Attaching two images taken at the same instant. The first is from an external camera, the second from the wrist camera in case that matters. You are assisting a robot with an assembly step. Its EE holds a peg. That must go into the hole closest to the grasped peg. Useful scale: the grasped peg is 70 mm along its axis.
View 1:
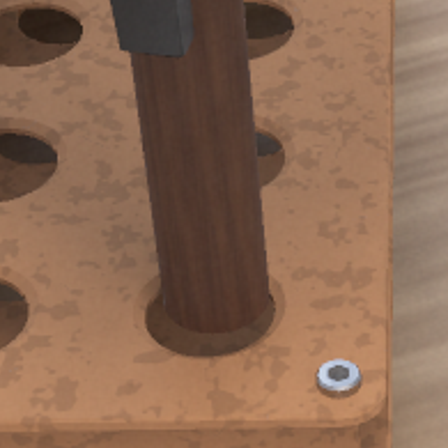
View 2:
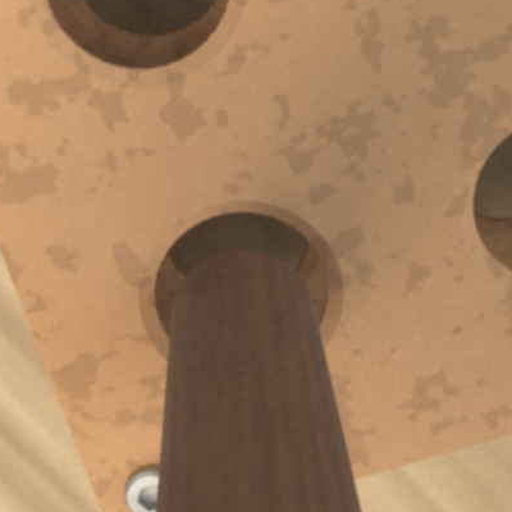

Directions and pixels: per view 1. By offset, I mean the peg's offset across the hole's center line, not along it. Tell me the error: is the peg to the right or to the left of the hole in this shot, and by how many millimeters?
To the right, 1.0 millimeters
